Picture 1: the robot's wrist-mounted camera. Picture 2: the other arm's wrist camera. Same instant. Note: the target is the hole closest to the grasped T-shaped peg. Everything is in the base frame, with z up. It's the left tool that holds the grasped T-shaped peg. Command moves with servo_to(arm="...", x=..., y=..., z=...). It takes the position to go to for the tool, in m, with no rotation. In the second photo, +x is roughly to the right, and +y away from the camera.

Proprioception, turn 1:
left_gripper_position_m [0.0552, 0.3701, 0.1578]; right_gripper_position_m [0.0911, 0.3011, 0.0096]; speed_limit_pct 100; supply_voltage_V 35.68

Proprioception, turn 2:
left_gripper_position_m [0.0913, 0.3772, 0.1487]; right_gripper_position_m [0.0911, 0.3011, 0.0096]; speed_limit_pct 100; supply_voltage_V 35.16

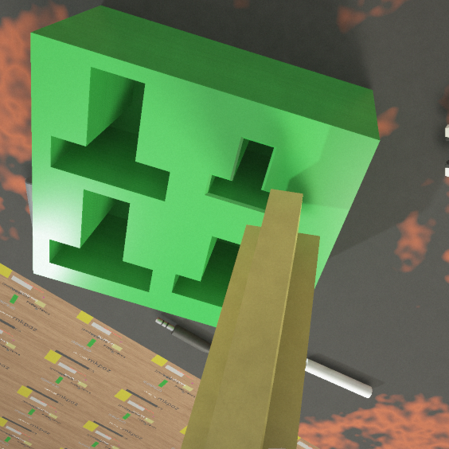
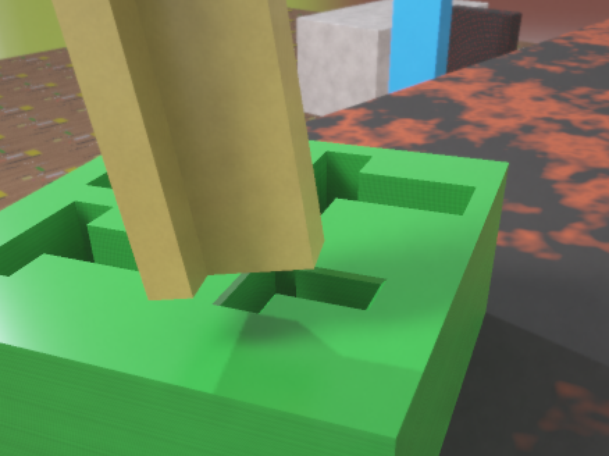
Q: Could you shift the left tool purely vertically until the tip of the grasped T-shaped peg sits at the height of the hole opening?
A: servo_to(arm="left", x=0.0913, y=0.3772, z=0.1353)
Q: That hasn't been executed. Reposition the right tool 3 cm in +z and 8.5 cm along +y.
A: servo_to(arm="right", x=0.0911, y=0.3861, z=0.0396)
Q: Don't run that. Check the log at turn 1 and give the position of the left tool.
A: [0.0552, 0.3701, 0.1578]
